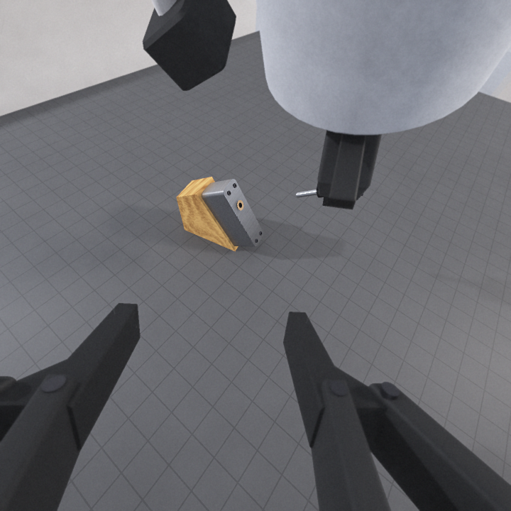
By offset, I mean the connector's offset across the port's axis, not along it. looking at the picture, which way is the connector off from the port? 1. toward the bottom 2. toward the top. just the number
2
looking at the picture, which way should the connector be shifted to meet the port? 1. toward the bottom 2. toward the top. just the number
1
